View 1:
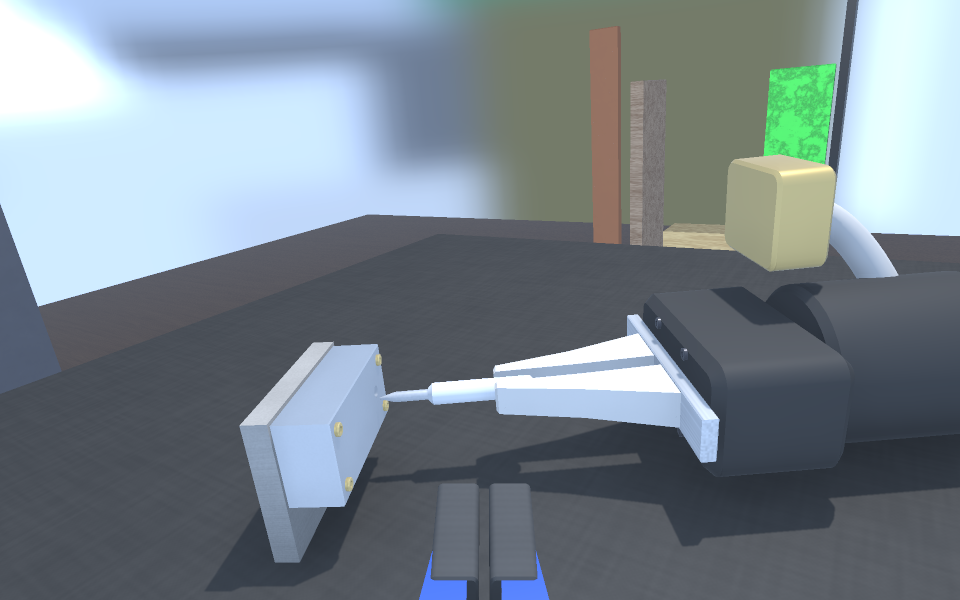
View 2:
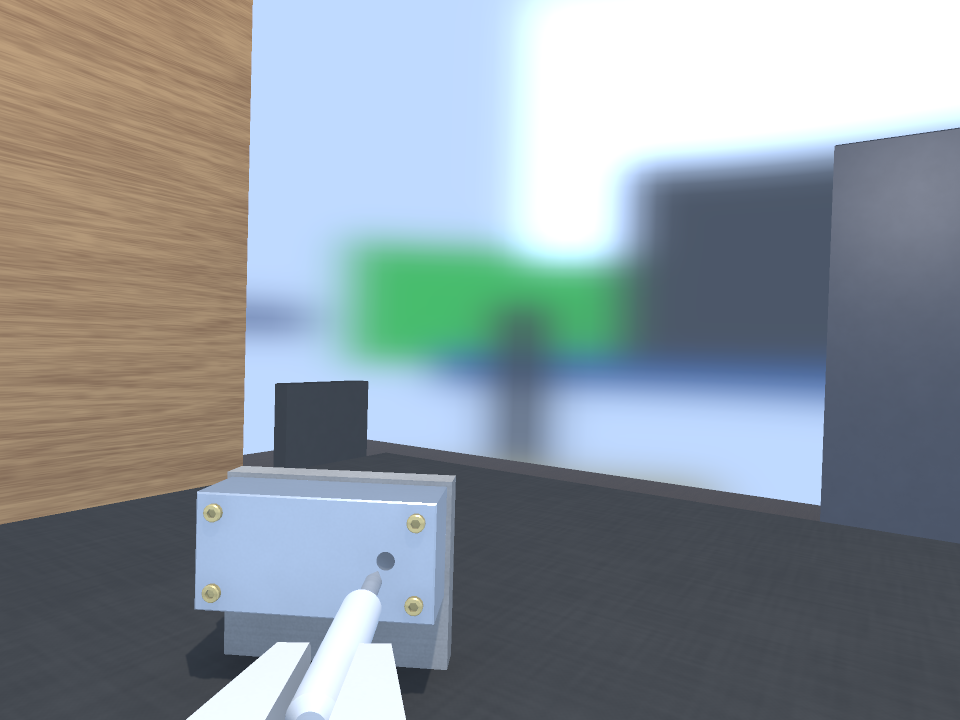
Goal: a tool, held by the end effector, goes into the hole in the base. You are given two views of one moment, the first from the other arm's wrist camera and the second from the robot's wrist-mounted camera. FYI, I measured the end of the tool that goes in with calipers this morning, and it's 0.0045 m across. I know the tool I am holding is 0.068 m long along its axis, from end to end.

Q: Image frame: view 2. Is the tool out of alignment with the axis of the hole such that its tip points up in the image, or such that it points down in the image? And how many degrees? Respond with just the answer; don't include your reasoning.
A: 0°

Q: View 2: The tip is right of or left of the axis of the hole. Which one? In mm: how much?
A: 1.8 mm left

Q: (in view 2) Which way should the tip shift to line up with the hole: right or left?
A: right

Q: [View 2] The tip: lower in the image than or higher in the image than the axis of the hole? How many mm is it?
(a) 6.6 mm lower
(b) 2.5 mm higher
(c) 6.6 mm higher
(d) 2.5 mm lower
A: d
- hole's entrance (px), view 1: [375, 391]
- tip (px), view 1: [379, 398]
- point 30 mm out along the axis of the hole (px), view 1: [443, 388]
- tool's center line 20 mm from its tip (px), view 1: [425, 394]
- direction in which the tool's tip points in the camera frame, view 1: [-1.00, 0.08, 0.01]
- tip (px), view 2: [377, 572]
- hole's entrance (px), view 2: [385, 561]
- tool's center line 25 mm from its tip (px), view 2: [360, 612]
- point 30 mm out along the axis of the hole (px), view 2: [354, 607]
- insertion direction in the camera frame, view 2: [0.08, -0.02, 1.00]
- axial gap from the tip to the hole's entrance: 1.8 mm
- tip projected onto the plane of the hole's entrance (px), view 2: [379, 570]
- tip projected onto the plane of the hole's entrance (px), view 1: [375, 398]

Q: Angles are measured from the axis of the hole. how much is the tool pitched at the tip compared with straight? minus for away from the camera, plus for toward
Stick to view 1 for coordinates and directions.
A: +5°

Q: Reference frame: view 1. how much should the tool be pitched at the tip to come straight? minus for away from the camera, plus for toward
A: -5°
